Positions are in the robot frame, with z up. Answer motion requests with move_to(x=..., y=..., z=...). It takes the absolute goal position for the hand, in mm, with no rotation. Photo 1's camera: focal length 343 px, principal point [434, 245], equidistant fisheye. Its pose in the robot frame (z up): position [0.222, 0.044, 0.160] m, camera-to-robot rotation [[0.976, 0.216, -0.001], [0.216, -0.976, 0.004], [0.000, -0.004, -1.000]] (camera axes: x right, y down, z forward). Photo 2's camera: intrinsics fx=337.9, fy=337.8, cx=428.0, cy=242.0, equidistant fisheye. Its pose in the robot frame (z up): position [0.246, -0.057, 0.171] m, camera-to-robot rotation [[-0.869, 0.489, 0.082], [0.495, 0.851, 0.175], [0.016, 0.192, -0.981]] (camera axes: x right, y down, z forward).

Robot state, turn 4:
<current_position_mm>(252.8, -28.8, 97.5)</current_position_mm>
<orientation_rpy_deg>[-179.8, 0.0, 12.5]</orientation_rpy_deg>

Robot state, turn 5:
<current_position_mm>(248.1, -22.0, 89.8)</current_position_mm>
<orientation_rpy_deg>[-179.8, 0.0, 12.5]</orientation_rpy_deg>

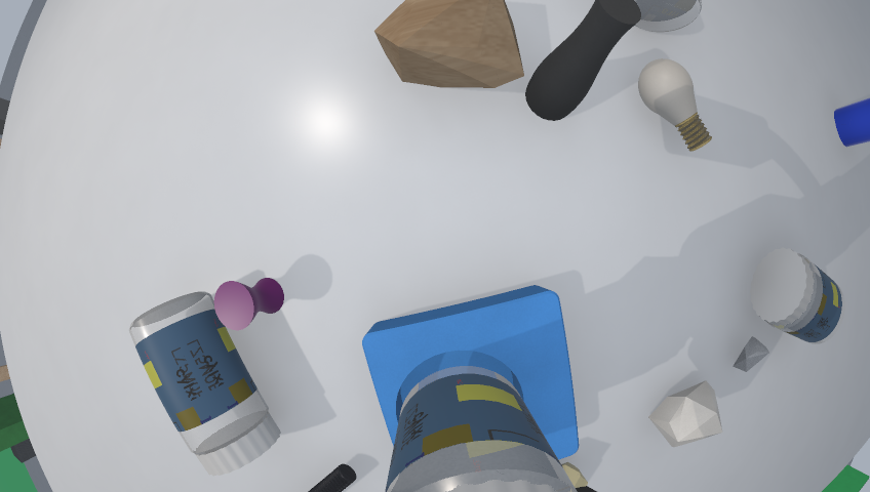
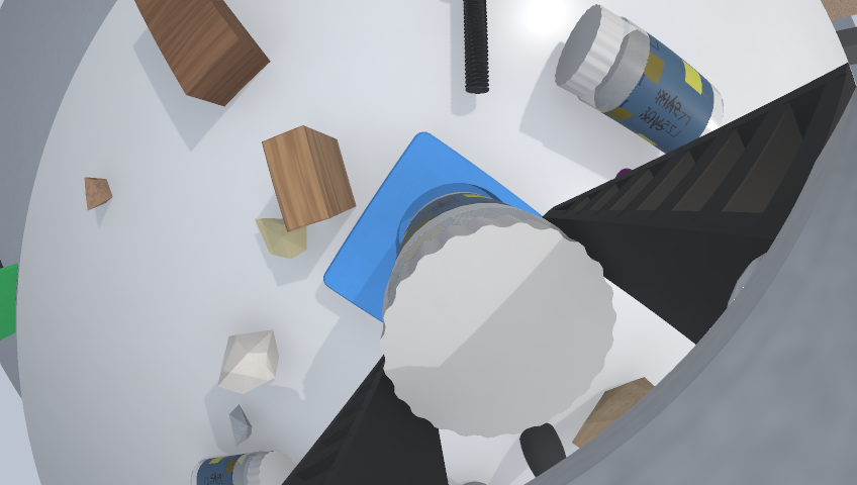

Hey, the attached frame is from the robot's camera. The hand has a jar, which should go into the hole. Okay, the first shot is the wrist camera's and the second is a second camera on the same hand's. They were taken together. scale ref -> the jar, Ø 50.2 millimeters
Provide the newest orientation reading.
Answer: [-179.8, 0.0, 12.5]
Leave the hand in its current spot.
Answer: move_to(x=248.1, y=-22.0, z=89.8)
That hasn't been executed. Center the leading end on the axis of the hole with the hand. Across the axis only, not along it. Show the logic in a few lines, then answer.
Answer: Now at (248.1, -22.0, 89.8)
Move by (0.1, -0.6, 0.0)
x: 248.1 + 0.1 = 248.2
y: -22.0 - 0.6 = -22.6
z: 89.8 + 0.0 = 89.8
Answer: move_to(x=248.2, y=-22.6, z=89.8)
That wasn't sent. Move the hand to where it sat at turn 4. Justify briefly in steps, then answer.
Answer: Now at (248.1, -22.0, 89.8)
Move by (4.7, -6.8, 7.7)
x: 248.1 + 4.7 = 252.8
y: -22.0 - 6.8 = -28.8
z: 89.8 + 7.7 = 97.5
Answer: move_to(x=252.8, y=-28.8, z=97.5)
